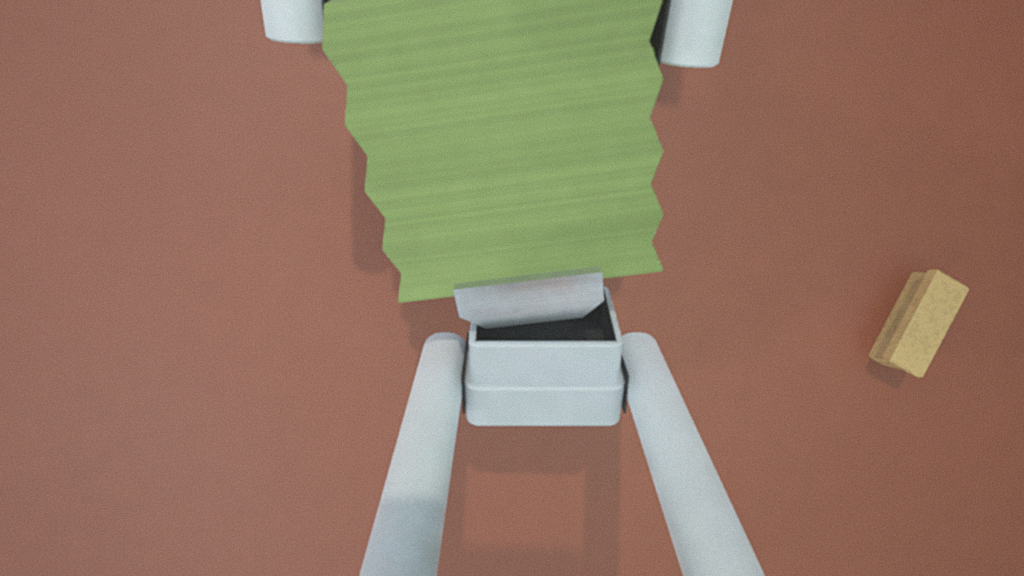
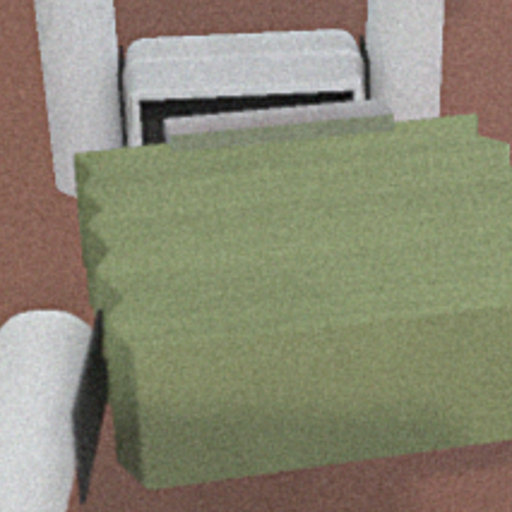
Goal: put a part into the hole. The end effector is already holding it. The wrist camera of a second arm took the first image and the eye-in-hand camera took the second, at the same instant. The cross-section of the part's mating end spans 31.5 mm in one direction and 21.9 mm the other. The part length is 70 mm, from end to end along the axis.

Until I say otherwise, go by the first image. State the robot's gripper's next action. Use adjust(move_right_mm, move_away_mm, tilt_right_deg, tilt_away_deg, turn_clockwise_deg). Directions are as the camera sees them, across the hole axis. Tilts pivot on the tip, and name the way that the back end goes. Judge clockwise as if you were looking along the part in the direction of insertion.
adjust(2.7, 1.1, 8, 1, 0)
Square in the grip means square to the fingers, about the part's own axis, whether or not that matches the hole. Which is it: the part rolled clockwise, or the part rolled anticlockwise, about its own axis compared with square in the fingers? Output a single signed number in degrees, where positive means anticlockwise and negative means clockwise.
0
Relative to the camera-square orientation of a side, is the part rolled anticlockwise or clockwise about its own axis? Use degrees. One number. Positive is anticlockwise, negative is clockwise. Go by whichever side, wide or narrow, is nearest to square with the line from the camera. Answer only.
-3
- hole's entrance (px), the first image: [543, 313]
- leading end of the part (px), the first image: [532, 303]
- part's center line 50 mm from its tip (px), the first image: [501, 91]
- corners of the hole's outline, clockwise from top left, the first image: [479, 288], [604, 288], [617, 341], [475, 341]
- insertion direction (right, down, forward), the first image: [0.00, 0.84, 0.54]
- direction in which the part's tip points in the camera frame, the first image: [0.14, 0.83, 0.54]
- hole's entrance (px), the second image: [249, 165]
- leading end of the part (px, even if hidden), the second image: [268, 166]
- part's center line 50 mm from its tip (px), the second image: [349, 306]
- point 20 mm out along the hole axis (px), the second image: [255, 216]
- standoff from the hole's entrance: 3 mm
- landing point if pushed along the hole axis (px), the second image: [267, 158]
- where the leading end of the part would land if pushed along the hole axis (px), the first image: [532, 315]
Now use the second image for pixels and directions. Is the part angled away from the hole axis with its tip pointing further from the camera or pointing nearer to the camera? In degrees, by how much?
0 degrees
